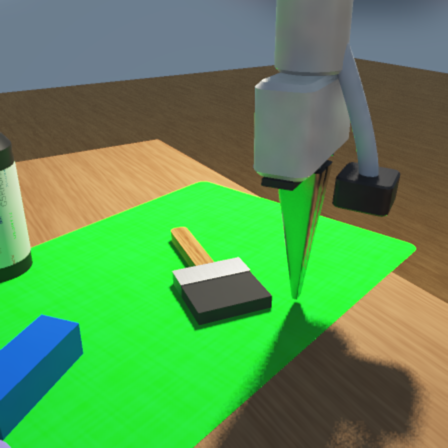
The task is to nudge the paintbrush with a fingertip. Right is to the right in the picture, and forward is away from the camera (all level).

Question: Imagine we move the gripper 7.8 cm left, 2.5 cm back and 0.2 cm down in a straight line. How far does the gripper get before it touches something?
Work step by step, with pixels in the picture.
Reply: Path of the gripper's tip: (296, 296) to (205, 315)
Height above the table: 0.6 cm to 0.4 cm
After 1.8 cm, a finger hits the paintbrush at (272, 295).
Answer: About 1.8 cm
